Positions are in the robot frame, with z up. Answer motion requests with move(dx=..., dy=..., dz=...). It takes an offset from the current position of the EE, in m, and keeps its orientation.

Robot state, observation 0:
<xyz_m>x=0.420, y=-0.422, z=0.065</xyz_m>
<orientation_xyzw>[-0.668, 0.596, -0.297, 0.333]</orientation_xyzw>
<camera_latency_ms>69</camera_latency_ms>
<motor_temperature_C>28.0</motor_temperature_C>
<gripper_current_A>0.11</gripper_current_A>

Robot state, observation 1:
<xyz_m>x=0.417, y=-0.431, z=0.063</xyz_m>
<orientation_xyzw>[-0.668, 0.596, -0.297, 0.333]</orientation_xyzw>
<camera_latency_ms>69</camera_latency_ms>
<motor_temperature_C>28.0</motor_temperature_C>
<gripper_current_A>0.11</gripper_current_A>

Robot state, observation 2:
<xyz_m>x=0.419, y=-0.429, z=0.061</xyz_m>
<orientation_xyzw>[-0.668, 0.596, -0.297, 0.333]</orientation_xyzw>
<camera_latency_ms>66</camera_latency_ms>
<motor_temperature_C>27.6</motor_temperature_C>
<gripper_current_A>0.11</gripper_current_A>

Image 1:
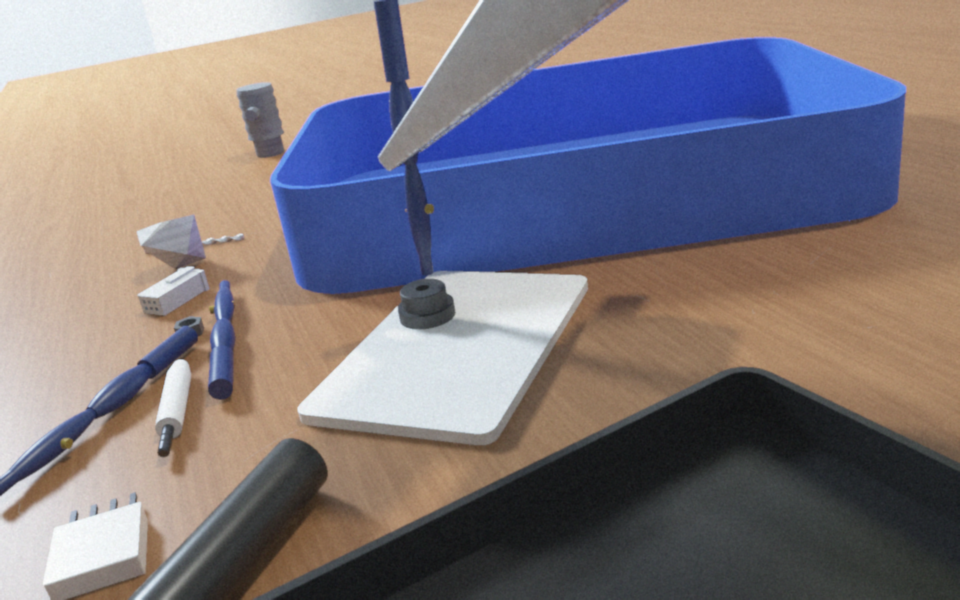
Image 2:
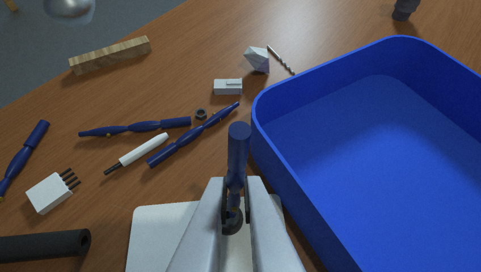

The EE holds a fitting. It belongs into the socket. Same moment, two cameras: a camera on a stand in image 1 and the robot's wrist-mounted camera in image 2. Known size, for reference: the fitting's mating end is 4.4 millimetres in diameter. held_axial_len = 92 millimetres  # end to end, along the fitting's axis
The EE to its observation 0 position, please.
move(dx=0.001, dy=0.007, dz=0.004)

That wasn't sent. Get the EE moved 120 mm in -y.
move(dx=0.000, dy=-0.120, dz=0.000)

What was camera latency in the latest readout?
66 ms
